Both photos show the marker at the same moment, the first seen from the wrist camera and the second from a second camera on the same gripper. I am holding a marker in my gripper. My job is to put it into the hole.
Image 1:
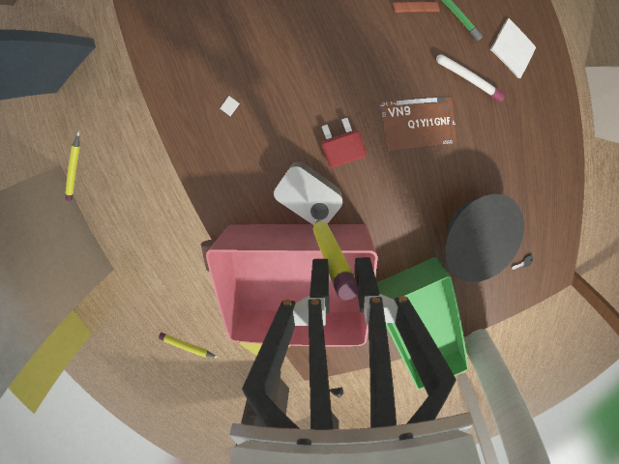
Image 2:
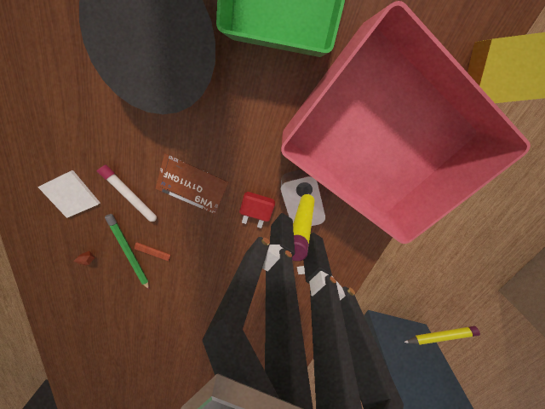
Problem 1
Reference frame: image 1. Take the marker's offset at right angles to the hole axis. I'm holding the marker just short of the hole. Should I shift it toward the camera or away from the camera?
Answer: I should shift it toward the camera.

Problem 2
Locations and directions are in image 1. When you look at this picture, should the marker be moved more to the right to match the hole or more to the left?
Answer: right

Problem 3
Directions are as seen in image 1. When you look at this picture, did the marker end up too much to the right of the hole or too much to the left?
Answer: left

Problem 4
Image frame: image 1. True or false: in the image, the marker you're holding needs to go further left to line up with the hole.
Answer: False

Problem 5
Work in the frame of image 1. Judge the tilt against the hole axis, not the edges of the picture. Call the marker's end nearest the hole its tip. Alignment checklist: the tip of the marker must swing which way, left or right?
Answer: right

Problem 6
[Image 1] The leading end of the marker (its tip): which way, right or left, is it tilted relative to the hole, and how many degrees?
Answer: Left, 11°
